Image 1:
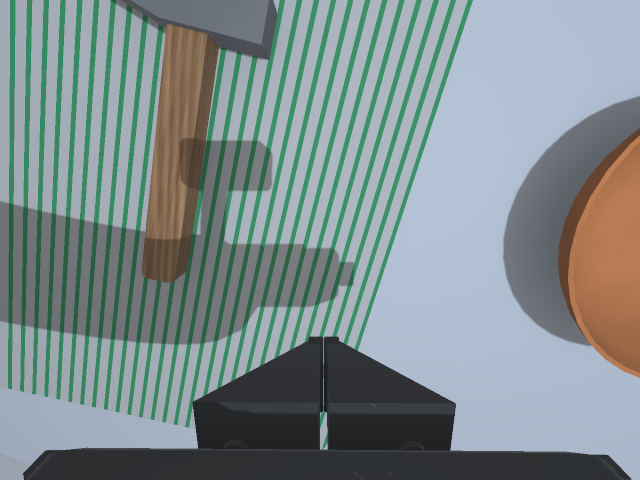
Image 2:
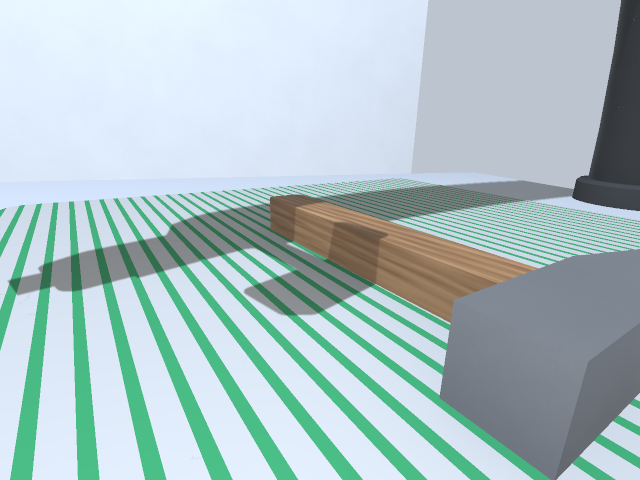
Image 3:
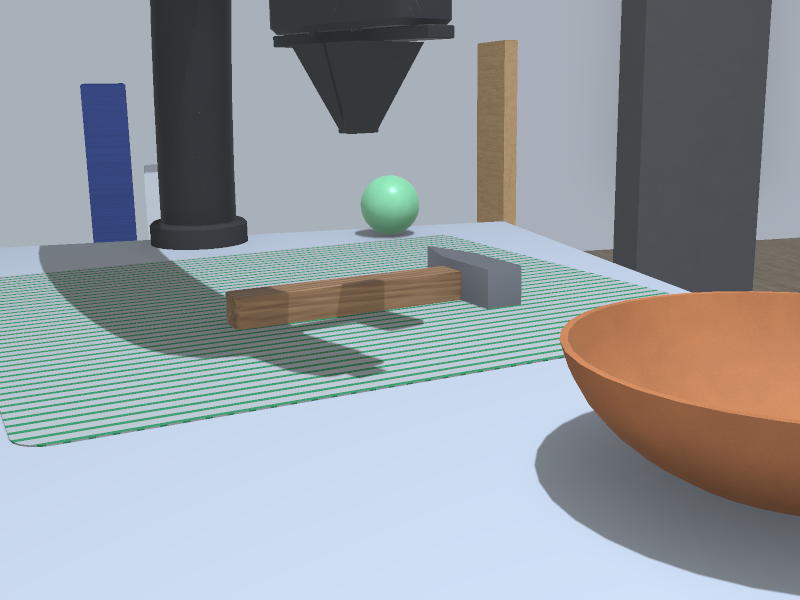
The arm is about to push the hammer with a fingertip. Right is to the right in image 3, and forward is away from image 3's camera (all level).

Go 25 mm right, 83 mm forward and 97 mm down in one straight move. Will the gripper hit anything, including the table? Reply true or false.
false
